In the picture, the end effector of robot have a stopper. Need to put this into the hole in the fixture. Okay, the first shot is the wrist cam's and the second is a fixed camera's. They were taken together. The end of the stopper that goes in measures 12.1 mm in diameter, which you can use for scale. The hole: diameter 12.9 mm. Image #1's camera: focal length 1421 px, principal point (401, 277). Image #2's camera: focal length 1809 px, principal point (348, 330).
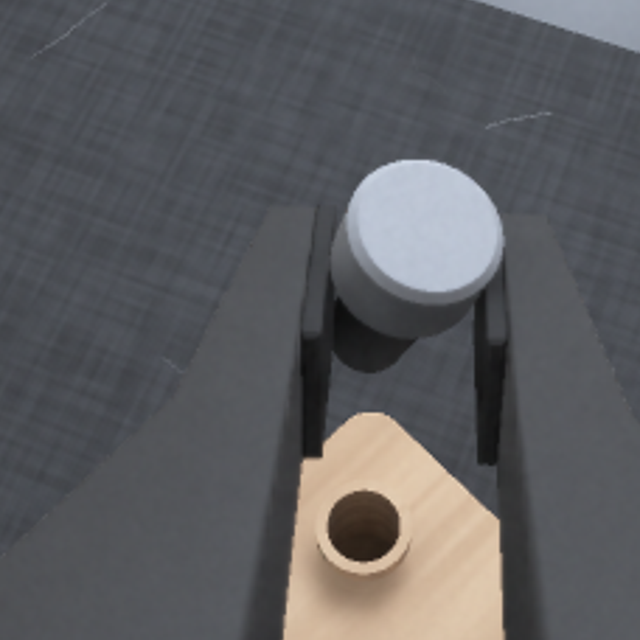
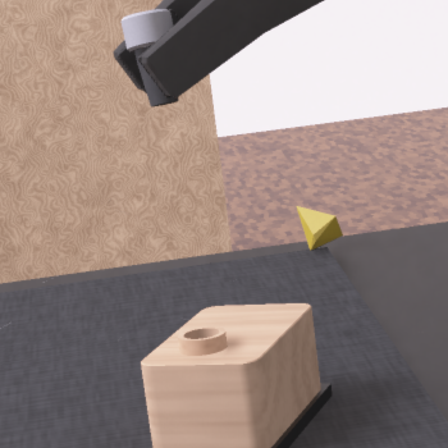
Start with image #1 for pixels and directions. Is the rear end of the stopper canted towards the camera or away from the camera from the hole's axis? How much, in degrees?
1 deg towards
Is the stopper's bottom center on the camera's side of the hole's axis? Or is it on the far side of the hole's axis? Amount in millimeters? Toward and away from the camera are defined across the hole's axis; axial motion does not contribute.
1.6 mm to the far side
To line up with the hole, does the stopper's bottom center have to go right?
no
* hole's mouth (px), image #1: (363, 525)
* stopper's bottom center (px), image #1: (366, 336)
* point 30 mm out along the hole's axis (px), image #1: (361, 474)
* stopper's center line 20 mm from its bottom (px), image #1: (404, 269)
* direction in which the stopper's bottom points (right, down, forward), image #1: [-0.23, 0.41, 0.88]
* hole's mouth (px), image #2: (201, 333)
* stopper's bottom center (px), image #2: (164, 103)
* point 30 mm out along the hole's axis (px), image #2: (190, 250)
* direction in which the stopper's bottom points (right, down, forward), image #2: [0.21, 0.97, 0.08]
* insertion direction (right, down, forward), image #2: [0.11, 0.96, 0.27]
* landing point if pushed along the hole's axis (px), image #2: (195, 333)
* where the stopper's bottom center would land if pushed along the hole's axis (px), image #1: (371, 516)
